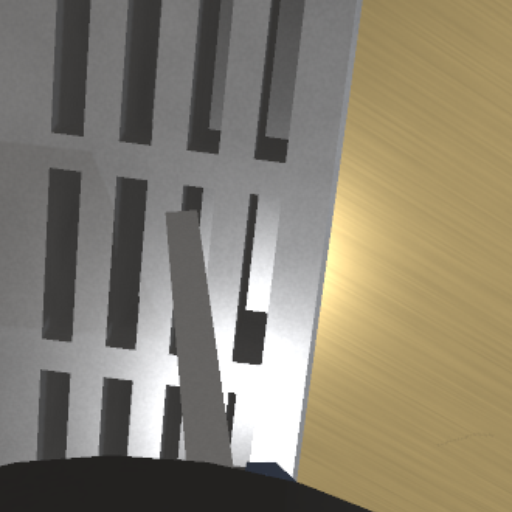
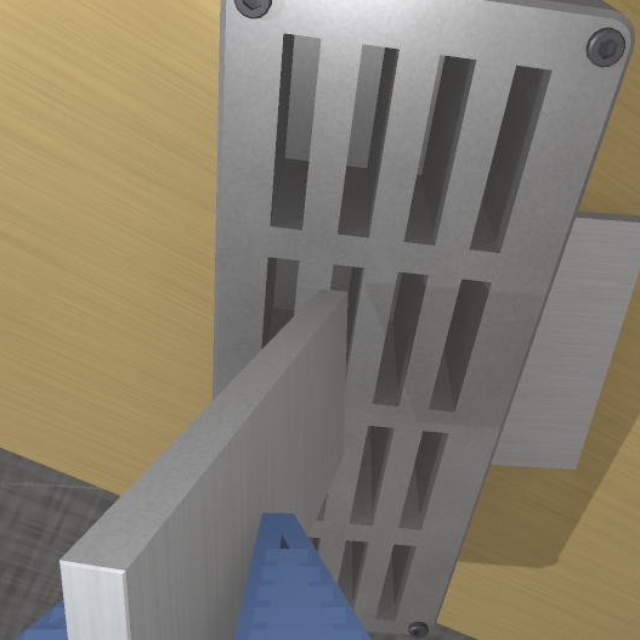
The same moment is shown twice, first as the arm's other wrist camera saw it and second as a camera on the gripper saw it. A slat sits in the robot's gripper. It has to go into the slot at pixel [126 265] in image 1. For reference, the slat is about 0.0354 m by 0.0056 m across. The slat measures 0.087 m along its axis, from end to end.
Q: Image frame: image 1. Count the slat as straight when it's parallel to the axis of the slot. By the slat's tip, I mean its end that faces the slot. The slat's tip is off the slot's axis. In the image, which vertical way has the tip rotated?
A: Up
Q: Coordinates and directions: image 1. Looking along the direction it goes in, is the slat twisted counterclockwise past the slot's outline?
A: Yes.
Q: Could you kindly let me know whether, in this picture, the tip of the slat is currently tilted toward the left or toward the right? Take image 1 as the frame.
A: The tip is tilted toward the left.
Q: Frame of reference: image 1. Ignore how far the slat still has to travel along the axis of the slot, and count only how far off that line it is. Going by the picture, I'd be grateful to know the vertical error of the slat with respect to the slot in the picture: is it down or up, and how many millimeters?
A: Down, 1.6 mm
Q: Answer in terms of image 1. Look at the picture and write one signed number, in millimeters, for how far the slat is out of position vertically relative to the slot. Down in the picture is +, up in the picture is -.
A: +1.6 mm
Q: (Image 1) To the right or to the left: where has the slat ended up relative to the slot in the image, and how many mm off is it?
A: To the right, 14.1 mm
